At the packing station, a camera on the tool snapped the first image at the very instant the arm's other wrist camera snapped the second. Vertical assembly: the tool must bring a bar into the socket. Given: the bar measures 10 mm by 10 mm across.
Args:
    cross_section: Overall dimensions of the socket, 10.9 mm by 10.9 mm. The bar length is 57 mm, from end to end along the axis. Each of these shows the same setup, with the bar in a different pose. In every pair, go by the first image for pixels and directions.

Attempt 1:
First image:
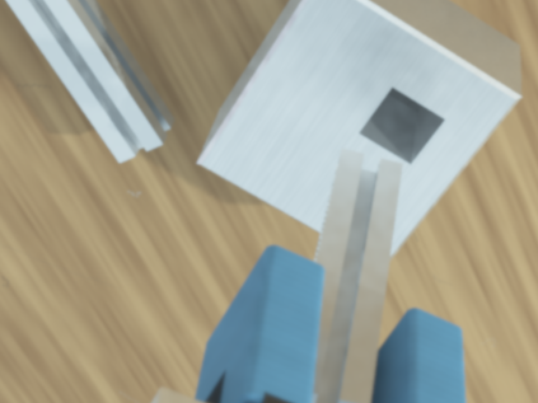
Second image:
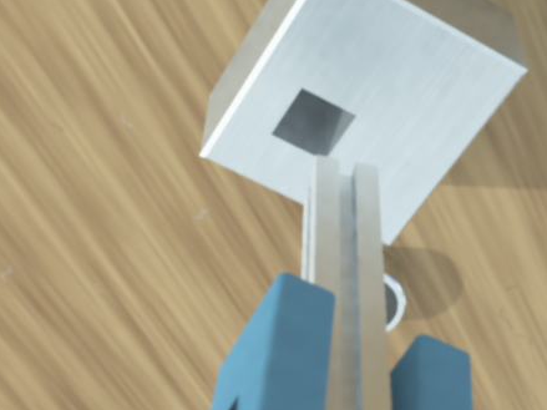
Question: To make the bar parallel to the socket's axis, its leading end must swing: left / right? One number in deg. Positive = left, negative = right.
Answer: 0.0

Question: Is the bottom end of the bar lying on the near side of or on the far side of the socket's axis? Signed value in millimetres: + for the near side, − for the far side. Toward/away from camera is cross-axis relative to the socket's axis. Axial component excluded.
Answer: -1

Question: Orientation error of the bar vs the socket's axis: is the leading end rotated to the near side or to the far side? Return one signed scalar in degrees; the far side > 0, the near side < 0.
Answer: 0.0

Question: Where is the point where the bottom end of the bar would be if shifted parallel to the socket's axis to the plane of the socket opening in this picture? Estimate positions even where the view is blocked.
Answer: (375, 126)

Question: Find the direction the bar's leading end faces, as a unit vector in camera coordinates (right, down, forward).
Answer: [0.08, -0.53, 0.84]

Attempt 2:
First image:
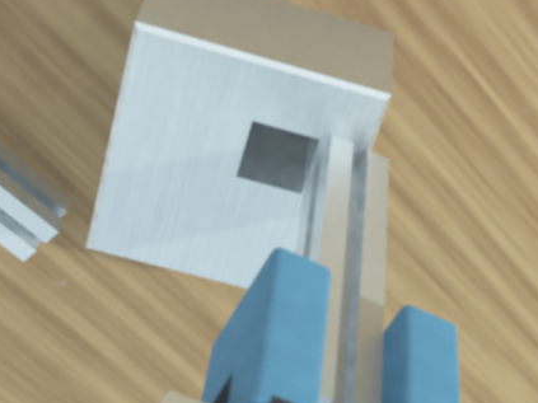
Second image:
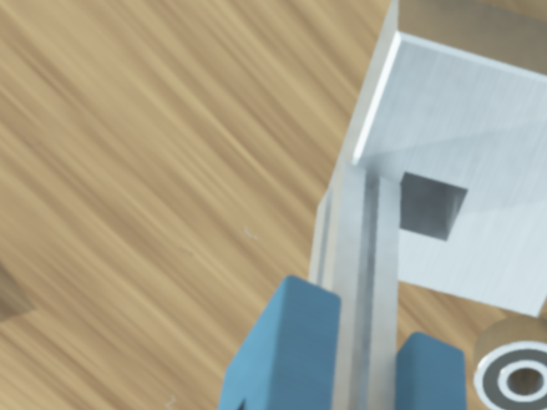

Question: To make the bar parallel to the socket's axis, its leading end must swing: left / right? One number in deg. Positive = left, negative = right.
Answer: 0.0

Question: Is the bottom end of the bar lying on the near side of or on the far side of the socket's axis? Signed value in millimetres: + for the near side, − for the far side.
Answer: 0

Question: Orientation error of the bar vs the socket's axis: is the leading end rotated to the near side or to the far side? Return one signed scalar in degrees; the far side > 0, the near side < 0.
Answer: 0.0

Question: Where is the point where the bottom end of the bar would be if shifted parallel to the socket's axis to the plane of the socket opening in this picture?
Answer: (346, 169)

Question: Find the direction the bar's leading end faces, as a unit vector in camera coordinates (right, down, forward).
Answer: [0.02, -0.57, 0.82]

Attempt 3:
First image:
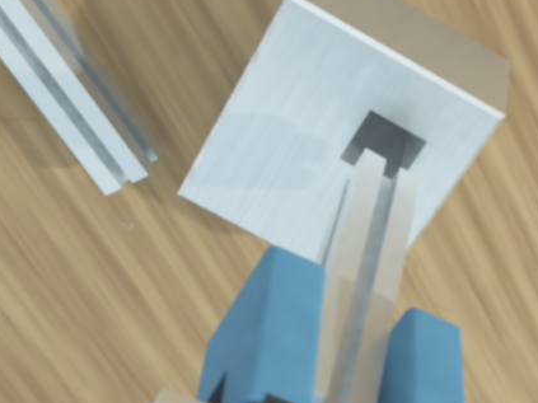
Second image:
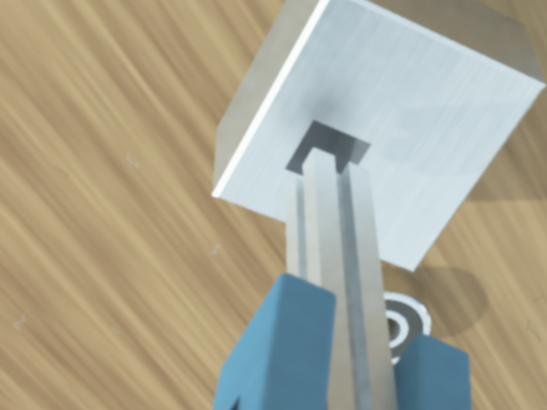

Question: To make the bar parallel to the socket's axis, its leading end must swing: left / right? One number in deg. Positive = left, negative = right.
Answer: 0.0

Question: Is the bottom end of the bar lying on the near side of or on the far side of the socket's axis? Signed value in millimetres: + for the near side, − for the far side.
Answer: -1

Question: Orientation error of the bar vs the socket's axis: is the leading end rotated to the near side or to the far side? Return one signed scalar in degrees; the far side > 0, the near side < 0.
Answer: 0.0

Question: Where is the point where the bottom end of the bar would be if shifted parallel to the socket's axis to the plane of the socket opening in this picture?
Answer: (385, 158)

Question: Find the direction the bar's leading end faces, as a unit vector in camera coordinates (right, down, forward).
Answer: [0.12, -0.52, 0.85]

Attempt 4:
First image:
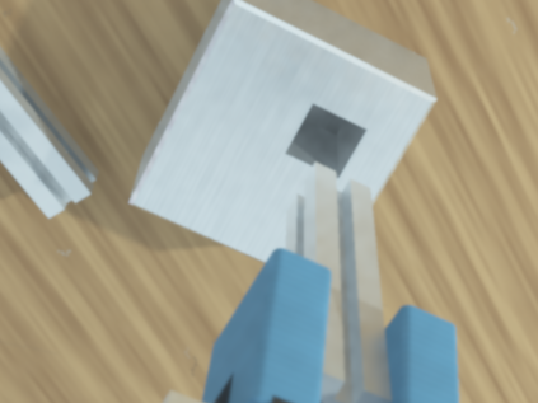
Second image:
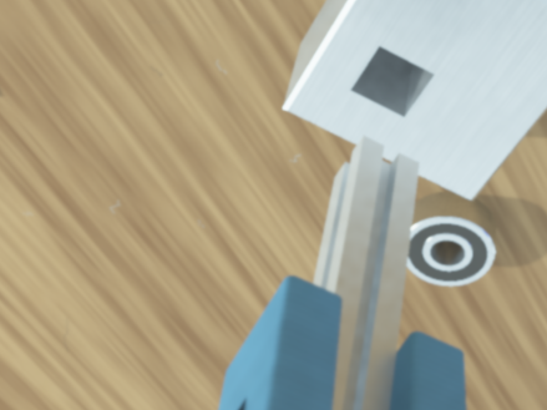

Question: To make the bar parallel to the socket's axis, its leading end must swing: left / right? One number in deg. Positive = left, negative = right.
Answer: +0.1

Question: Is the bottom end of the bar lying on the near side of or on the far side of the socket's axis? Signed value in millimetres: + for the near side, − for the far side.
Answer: 0

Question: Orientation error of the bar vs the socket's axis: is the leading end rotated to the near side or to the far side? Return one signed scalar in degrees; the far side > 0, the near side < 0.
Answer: -0.3

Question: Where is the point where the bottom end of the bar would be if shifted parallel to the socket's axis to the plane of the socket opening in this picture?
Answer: (326, 140)

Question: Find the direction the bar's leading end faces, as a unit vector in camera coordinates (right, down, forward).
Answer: [-0.06, -0.46, 0.89]
